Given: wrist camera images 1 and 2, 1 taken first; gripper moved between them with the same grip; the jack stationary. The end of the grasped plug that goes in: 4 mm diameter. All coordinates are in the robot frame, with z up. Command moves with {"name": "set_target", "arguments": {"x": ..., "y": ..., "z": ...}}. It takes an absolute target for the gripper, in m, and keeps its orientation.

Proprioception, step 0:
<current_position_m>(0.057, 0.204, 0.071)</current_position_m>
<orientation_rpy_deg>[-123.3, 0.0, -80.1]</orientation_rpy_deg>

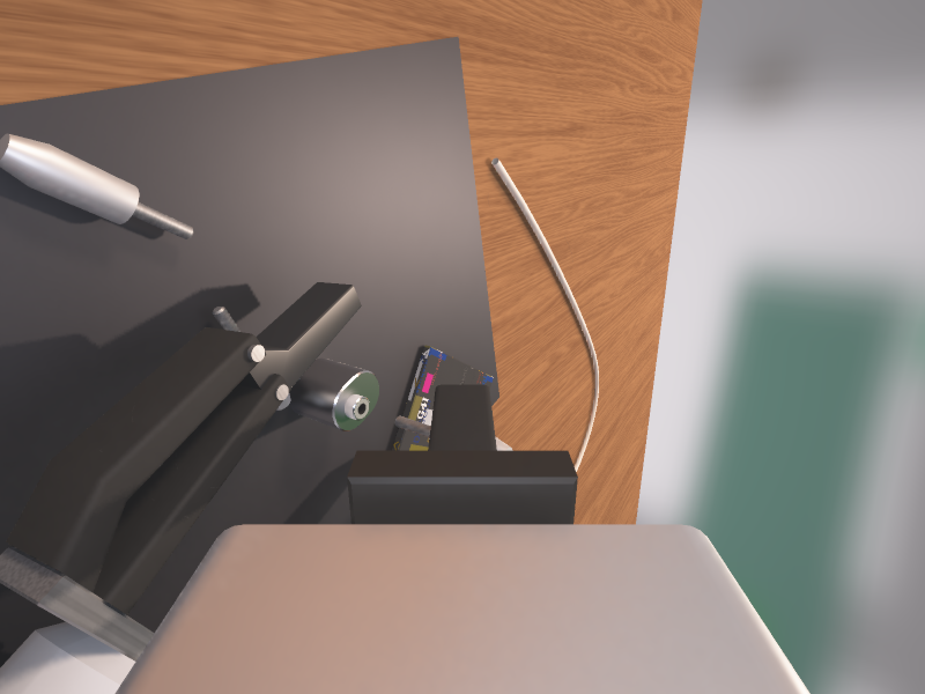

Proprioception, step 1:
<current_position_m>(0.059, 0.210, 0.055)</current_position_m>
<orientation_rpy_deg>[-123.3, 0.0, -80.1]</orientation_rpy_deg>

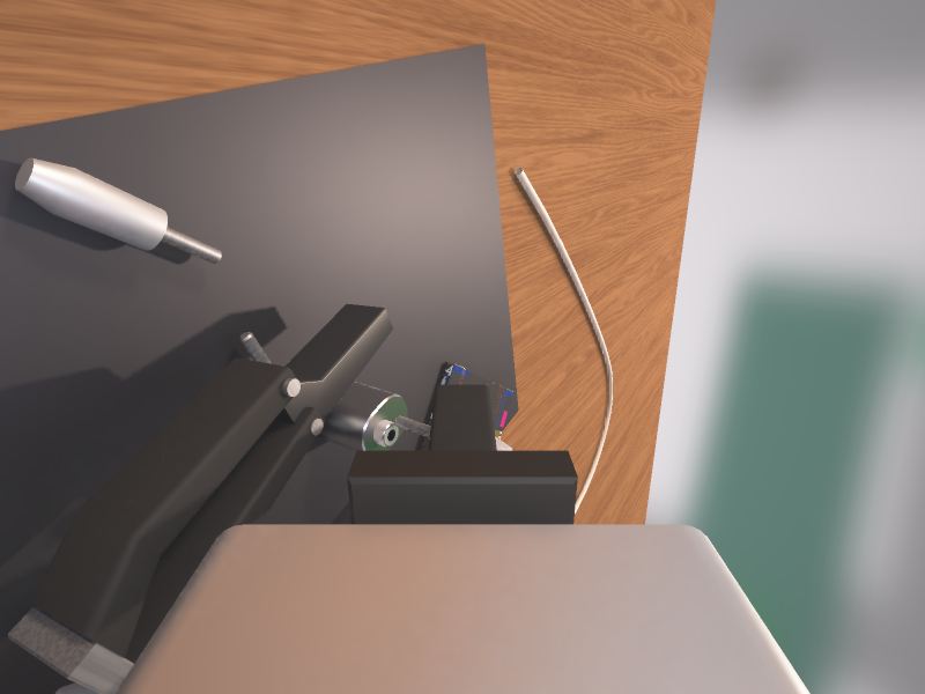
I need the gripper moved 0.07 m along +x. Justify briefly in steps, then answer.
Now at (0.059, 0.210, 0.055)
Move by (0.070, 0.000, 0.000)
x: 0.059 + 0.070 = 0.129
y: 0.210 + 0.000 = 0.210
z: 0.055 + 0.000 = 0.055
Final answer: {"name": "set_target", "arguments": {"x": 0.129, "y": 0.210, "z": 0.055}}
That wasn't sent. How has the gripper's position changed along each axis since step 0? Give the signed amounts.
(0.002, 0.006, -0.016)
